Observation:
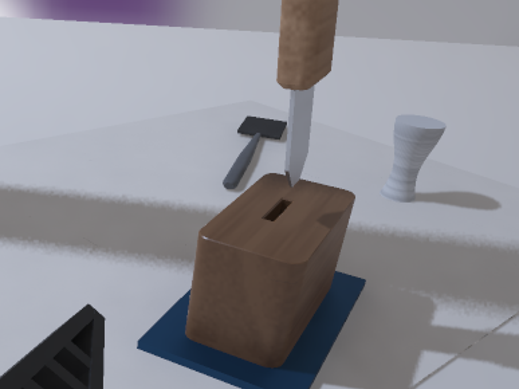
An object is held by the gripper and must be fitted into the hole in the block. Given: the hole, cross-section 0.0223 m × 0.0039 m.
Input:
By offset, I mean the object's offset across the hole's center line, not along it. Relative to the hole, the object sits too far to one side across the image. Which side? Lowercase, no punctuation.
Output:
right
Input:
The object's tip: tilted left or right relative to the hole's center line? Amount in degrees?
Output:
7° right
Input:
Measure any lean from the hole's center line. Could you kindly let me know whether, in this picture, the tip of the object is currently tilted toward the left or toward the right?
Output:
The tip is tilted toward the right.
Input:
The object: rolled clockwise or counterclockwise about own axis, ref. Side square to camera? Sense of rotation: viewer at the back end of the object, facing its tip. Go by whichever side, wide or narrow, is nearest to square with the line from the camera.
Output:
clockwise
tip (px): (294, 183)
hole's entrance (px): (278, 209)
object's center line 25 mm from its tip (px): (301, 110)
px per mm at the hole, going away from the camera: 1.1
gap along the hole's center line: 11.5 mm
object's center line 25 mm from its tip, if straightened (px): (310, 110)
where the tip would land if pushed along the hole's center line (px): (288, 213)
